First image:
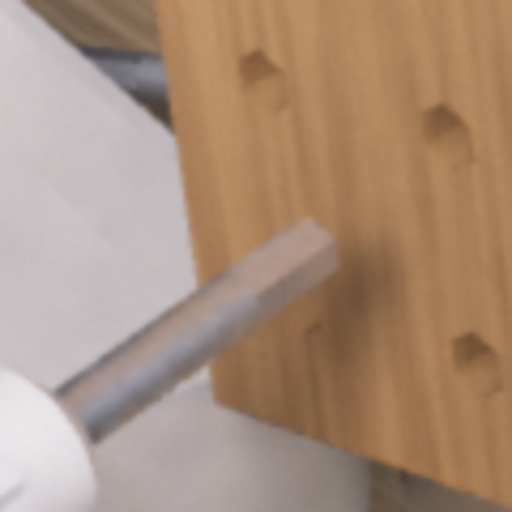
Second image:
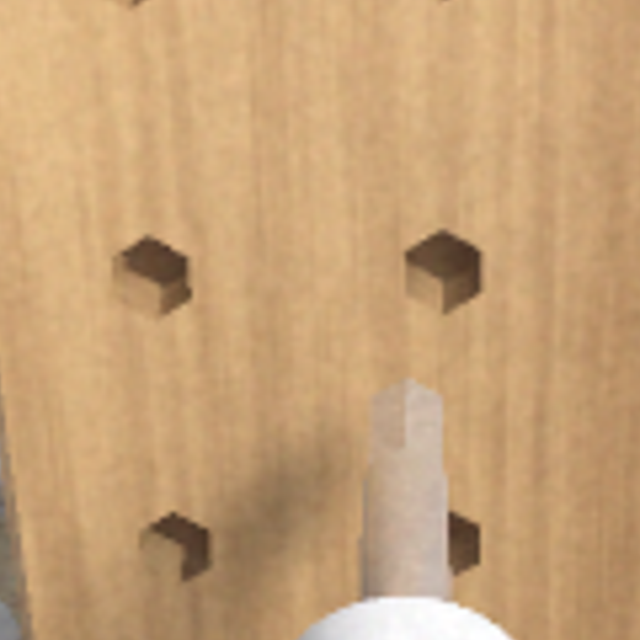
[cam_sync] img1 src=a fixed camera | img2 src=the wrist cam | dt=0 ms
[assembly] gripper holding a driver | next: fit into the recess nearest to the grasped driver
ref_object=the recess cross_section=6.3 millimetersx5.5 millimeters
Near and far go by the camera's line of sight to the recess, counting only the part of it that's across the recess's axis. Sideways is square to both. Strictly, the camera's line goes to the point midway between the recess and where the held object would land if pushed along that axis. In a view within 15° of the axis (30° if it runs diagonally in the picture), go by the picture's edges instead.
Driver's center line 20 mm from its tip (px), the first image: [154, 361]

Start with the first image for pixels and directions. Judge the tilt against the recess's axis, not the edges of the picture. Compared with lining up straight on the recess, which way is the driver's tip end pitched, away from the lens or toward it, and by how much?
Toward the lens, 2°

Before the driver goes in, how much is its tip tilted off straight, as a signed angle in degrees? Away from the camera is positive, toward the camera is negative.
-2°
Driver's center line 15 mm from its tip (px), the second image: [405, 527]
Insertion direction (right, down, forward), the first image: [0.72, -0.32, 0.62]
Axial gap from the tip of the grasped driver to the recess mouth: 14 mm
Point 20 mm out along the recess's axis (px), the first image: [286, 237]
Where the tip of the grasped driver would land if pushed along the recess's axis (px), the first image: [430, 173]
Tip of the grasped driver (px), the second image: [406, 412]
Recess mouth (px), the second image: [442, 272]
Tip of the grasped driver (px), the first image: [317, 244]

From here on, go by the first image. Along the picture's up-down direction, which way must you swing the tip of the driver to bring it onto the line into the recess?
Downward

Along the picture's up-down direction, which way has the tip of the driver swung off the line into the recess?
Upward
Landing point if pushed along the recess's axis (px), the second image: [407, 328]
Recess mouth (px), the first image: [447, 137]

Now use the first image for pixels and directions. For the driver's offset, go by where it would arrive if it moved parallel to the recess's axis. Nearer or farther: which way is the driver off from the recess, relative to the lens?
Farther

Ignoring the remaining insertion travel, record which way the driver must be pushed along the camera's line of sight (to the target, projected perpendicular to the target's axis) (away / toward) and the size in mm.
Toward, 4 mm
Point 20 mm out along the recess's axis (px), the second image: [444, 390]
